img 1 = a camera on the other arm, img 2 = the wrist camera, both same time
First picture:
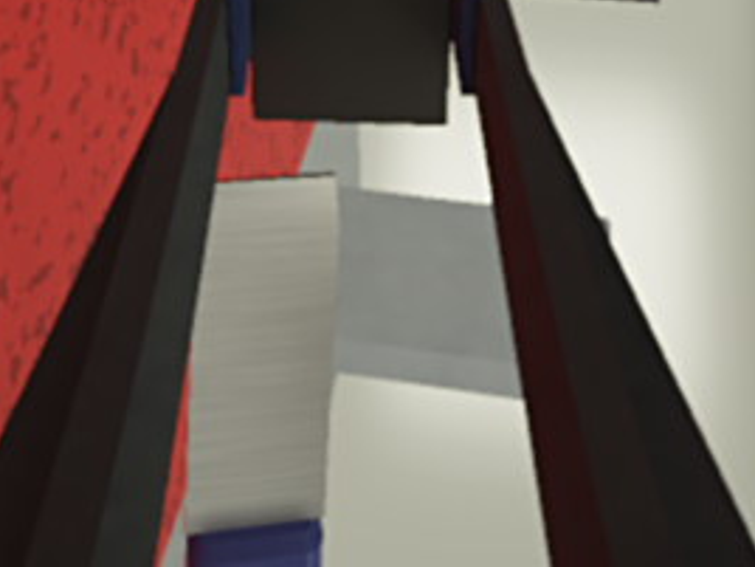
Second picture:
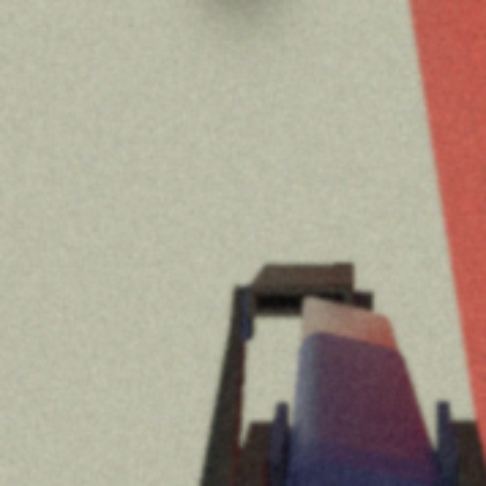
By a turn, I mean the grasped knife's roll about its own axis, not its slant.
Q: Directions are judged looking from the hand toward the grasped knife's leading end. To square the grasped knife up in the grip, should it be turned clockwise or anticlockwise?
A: anticlockwise
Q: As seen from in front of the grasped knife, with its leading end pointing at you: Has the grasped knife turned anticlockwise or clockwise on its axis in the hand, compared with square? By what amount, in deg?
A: anticlockwise, 14°
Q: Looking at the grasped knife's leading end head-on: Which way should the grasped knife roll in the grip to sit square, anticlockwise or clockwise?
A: clockwise
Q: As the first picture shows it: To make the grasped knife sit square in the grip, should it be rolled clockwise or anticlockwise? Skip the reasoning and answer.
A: clockwise
